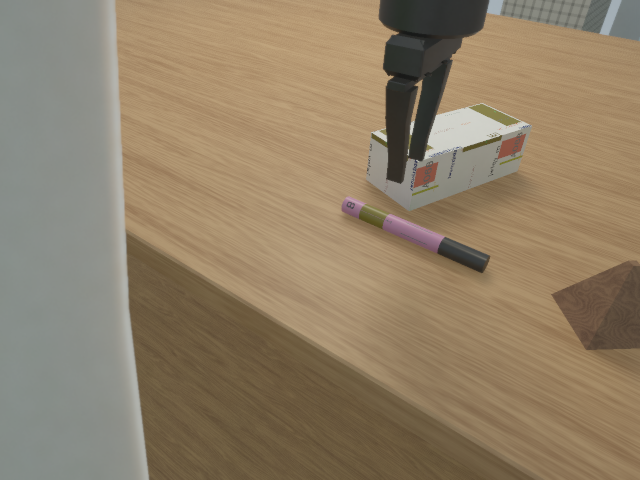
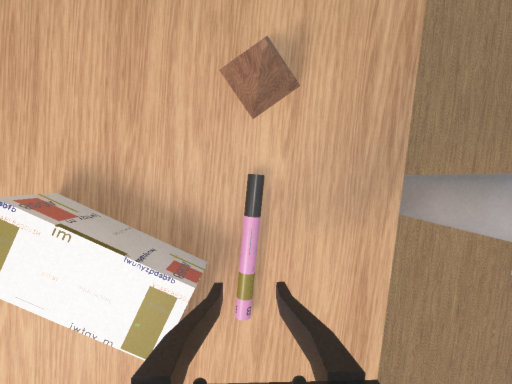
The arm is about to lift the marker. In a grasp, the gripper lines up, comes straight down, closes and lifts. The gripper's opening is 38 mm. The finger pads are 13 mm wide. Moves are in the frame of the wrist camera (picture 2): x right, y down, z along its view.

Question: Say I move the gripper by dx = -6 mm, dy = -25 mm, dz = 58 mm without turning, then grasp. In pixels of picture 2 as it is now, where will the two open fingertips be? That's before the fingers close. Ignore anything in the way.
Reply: (225, 239) and (264, 239)

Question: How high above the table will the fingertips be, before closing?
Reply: 8 mm

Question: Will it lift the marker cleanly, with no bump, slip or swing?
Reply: Yes
